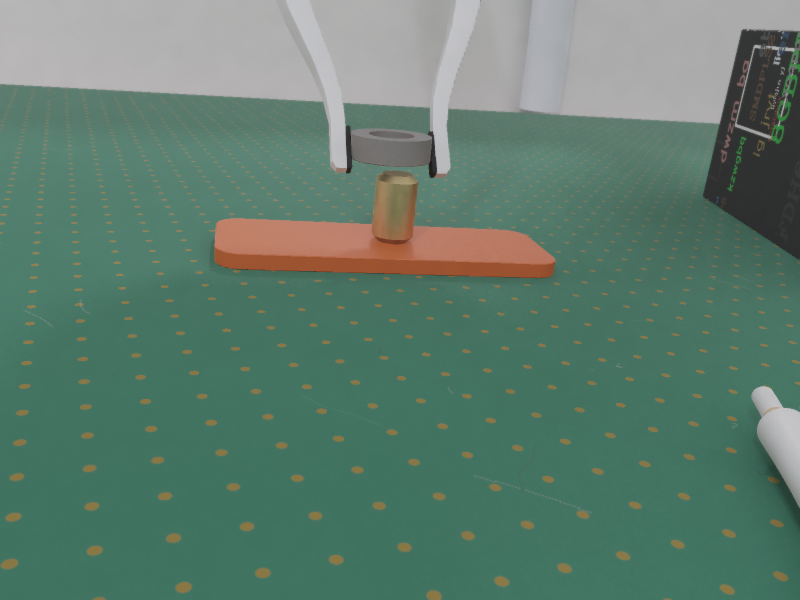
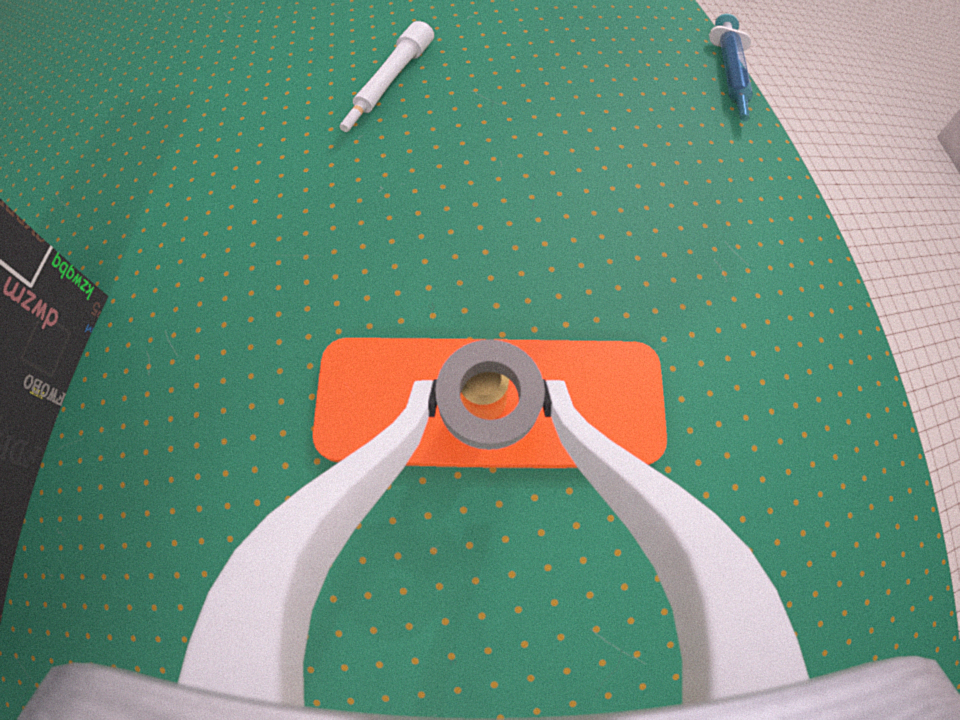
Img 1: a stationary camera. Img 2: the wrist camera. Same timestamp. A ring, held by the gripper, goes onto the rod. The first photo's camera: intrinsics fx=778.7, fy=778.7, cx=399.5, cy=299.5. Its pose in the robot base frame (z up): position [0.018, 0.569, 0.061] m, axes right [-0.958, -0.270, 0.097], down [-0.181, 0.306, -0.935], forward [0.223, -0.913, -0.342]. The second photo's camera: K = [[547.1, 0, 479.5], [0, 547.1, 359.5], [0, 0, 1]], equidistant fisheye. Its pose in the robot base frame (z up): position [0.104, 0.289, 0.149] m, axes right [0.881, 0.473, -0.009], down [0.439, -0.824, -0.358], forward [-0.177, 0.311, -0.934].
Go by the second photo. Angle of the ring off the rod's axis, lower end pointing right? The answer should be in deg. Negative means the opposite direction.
-1
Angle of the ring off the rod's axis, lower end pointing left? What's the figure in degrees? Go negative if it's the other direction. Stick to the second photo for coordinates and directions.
1
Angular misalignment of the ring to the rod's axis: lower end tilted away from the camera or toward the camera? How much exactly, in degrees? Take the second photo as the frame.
0°
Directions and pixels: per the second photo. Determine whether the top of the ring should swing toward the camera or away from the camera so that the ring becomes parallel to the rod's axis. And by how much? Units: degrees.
0°
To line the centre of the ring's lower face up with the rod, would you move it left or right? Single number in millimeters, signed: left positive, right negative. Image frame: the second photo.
1.6
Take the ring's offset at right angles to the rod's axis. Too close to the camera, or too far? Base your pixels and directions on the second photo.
Too close.
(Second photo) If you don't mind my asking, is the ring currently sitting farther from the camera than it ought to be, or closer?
closer
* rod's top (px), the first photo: (398, 173)
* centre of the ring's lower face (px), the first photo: (389, 159)
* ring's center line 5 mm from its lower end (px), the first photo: (390, 143)
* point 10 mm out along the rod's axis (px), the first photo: (401, 142)
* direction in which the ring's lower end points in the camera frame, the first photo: [-0.07, 0.94, 0.34]
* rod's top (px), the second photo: (483, 377)
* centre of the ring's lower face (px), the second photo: (489, 399)
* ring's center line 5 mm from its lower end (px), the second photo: (489, 393)
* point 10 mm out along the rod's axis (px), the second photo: (483, 364)
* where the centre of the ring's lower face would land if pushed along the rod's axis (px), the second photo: (489, 402)
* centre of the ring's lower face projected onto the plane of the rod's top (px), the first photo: (389, 168)
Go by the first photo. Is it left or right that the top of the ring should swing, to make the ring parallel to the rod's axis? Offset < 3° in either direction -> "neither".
neither
